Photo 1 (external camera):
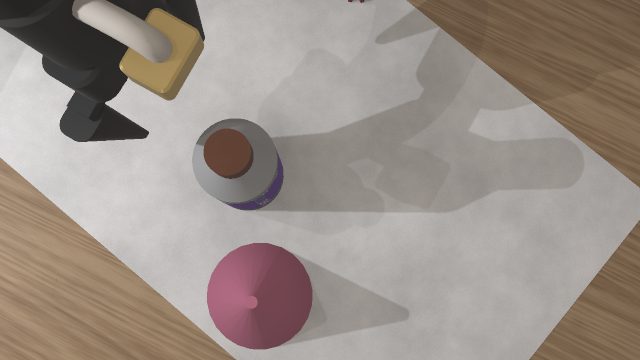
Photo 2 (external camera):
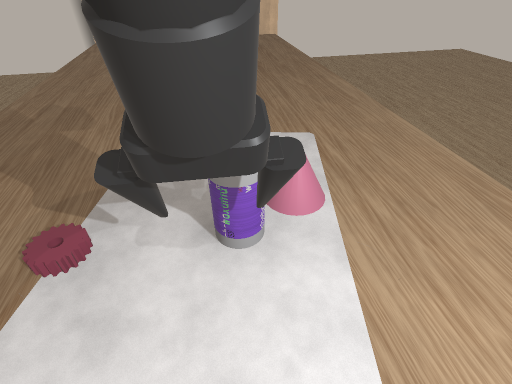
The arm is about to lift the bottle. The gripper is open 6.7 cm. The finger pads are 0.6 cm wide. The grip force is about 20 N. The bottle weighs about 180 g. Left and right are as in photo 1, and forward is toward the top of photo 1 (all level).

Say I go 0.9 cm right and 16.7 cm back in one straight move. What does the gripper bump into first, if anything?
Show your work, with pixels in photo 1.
Path of the gripper's tip: (173, 86) to (182, 344)
Height above the table: 8.5 cm to 8.5 cm
After 6.1 cm, a finger hits the bottle at (205, 133).
Answer: The bottle
